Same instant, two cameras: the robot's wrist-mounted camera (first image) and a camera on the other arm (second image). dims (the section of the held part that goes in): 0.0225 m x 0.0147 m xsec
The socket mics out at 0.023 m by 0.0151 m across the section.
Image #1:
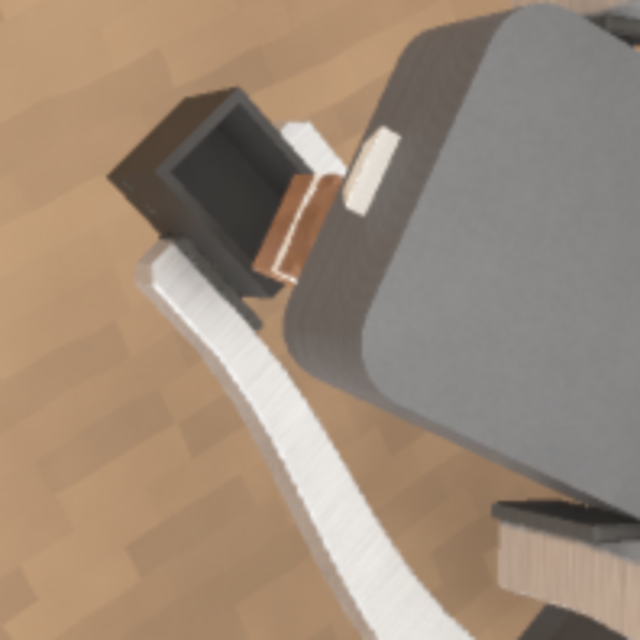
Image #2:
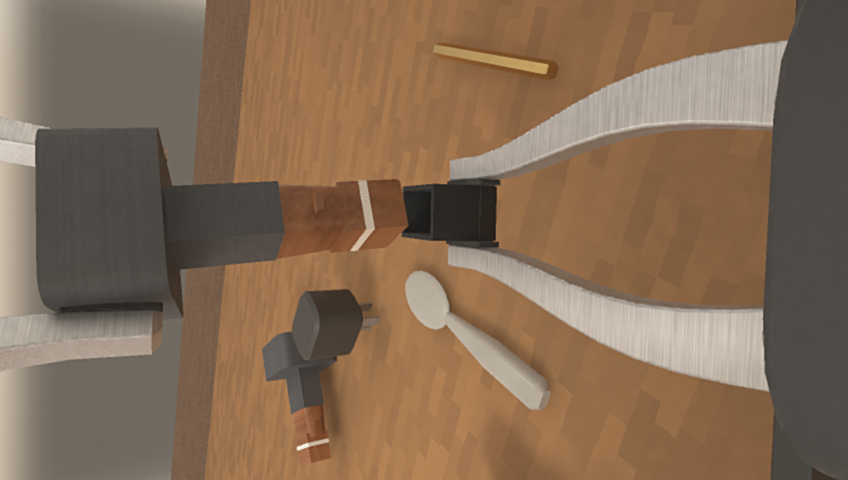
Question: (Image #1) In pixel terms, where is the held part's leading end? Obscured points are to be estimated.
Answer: (338, 255)
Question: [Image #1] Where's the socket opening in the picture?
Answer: (256, 193)
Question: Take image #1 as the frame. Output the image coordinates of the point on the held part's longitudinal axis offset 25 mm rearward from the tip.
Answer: (401, 261)
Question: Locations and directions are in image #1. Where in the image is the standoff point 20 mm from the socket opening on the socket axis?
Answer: (310, 190)
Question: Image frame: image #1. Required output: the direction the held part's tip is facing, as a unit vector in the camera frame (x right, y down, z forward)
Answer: [-0.39, -0.08, 0.92]
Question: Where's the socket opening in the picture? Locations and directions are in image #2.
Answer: (416, 212)
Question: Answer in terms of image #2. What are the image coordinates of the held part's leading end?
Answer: (394, 214)
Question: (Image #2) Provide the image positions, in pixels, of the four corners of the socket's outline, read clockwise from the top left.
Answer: (404, 190), (431, 188), (430, 235), (403, 232)
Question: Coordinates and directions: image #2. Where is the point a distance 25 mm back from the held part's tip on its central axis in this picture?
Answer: (313, 220)
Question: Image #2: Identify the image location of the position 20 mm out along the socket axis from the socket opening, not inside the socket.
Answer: (360, 211)
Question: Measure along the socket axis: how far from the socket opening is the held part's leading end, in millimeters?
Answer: 13 mm
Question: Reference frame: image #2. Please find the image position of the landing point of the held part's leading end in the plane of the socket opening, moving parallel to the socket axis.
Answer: (431, 215)
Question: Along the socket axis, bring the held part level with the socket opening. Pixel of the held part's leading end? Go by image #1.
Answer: (302, 254)
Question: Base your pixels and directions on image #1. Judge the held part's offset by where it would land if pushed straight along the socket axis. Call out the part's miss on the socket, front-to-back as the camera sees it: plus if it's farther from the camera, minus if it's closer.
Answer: +7 mm
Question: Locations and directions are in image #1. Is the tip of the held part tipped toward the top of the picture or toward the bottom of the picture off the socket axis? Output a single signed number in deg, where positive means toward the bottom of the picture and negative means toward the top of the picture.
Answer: -1
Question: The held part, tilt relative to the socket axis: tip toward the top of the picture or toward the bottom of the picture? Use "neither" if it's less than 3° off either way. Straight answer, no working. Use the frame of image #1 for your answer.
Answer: neither
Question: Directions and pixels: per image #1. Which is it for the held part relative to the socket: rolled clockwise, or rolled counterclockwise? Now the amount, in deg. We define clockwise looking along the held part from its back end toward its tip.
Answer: counterclockwise, 20°
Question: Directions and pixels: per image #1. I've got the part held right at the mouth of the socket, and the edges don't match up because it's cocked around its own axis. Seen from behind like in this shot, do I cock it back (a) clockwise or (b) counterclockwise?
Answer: a
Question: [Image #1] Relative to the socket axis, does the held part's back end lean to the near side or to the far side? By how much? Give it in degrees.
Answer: near side, 5°
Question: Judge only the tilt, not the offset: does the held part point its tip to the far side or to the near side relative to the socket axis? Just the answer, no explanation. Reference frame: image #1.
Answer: far side
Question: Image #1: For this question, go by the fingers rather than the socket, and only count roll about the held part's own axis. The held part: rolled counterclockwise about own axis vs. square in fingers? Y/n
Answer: no
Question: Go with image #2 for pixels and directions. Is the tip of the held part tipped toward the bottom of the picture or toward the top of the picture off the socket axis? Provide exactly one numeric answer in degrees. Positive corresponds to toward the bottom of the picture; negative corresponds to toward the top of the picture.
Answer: -5
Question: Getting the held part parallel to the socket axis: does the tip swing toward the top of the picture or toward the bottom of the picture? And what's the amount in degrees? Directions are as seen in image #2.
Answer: down, 5°
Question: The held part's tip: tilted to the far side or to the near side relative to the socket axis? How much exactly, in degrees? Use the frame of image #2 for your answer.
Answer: near side, 3°
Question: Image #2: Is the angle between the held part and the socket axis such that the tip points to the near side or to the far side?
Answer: near side
